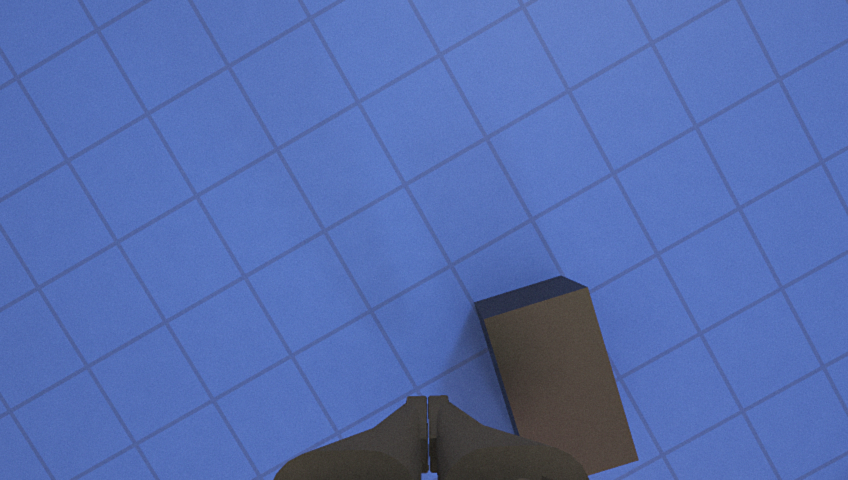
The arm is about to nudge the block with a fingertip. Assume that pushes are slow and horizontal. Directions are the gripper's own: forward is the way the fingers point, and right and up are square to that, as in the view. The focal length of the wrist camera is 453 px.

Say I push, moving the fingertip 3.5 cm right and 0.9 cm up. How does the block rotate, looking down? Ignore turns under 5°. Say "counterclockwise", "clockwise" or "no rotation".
no rotation
